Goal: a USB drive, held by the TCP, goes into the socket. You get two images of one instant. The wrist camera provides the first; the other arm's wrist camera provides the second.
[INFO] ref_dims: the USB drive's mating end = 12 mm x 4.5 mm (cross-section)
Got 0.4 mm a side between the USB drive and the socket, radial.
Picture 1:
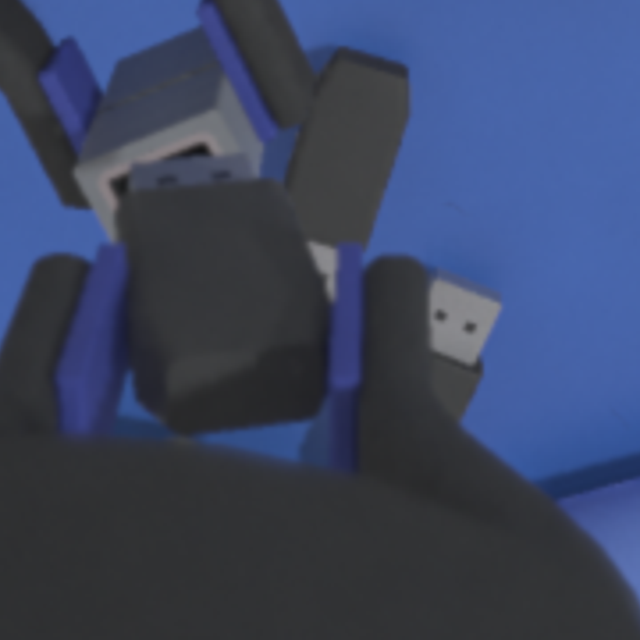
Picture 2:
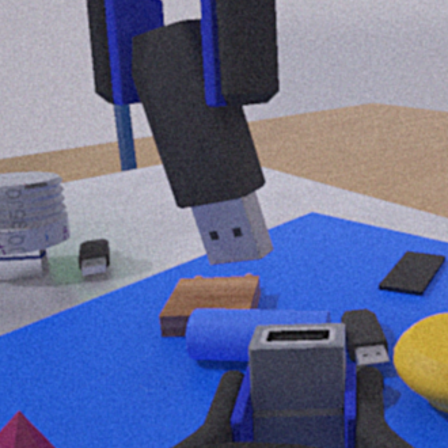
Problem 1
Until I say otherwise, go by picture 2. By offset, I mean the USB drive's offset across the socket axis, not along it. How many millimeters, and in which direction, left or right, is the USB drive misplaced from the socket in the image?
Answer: 10.1 mm, left
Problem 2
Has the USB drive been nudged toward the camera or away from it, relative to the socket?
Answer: Toward it
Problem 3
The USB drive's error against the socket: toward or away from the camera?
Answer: Toward
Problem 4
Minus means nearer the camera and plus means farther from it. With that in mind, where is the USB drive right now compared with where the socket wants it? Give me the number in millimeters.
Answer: -5.9 mm
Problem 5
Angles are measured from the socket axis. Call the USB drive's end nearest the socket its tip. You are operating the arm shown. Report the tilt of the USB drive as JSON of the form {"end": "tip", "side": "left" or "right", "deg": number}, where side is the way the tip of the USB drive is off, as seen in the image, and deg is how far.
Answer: {"end": "tip", "side": "right", "deg": 14.1}
